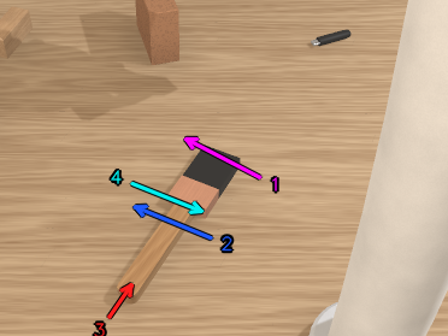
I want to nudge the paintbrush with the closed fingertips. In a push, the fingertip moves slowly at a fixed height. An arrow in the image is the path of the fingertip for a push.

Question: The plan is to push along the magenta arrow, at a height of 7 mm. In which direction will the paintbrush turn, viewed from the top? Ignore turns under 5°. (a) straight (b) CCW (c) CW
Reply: b
